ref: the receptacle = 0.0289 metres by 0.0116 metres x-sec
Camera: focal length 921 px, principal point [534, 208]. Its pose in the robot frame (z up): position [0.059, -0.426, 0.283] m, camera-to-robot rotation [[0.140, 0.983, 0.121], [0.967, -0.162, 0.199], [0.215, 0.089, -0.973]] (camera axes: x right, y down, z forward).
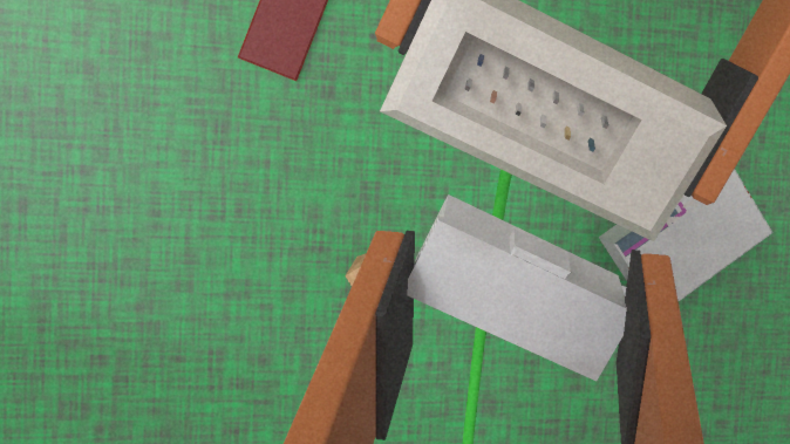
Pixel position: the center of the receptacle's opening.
[537, 110]
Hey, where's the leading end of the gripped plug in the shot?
[517, 265]
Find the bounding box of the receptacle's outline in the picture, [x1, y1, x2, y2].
[431, 31, 641, 184]
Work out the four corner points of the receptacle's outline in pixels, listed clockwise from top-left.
[465, 31], [641, 119], [604, 184], [431, 101]
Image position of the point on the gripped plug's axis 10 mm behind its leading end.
[519, 291]
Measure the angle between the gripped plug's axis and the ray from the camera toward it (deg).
21
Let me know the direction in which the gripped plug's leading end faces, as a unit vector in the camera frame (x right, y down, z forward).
[-0.04, -0.29, 0.96]
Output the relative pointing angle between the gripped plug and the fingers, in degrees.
10
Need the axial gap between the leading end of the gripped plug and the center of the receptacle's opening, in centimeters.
0.78
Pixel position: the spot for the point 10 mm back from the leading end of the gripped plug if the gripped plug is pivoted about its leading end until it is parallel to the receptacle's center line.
[516, 298]
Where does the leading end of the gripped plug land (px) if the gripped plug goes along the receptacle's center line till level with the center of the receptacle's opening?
[518, 243]
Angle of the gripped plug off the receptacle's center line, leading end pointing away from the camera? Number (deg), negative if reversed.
7
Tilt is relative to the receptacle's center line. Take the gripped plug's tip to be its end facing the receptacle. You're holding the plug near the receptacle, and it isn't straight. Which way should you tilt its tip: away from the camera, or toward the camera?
toward
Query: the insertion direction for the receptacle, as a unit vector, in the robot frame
[-0.28, 0.25, -0.93]
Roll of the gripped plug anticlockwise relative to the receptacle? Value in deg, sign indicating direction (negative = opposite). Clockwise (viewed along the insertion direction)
0
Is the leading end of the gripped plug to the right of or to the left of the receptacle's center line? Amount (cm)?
0.23 cm left
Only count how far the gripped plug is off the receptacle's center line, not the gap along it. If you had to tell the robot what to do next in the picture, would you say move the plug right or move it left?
I'd say move it right.
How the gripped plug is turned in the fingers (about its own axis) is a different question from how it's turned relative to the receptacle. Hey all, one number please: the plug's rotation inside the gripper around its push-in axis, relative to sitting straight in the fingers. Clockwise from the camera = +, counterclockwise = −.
23°
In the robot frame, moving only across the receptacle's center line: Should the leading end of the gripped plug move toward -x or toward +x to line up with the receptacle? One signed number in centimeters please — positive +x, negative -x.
-2.02
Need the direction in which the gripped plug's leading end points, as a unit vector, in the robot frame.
[-0.18, 0.20, -0.96]
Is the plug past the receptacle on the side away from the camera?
Yes
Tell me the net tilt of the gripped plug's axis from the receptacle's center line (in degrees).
7
